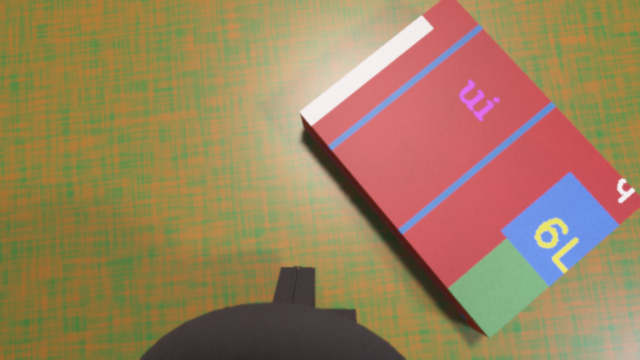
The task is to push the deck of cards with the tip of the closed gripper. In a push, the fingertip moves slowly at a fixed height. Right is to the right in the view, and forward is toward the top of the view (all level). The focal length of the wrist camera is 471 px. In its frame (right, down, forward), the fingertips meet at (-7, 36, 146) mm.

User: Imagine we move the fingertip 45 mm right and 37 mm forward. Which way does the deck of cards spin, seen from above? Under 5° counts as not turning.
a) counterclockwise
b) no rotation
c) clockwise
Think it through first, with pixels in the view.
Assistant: The push goes from (298, 297) to (441, 180).
In the view, it goes mostly right.
The center of mass is at (460, 161).
The push's line passes through the center of mass.
Pushing right, through the center of mass, slides it with almost no turn.
Answer: b

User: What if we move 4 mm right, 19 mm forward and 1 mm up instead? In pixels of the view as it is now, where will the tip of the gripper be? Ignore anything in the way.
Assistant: (312, 234)

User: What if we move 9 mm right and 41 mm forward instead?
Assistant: (328, 167)

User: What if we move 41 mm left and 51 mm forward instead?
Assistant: (175, 138)

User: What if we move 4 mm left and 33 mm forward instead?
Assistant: (288, 190)
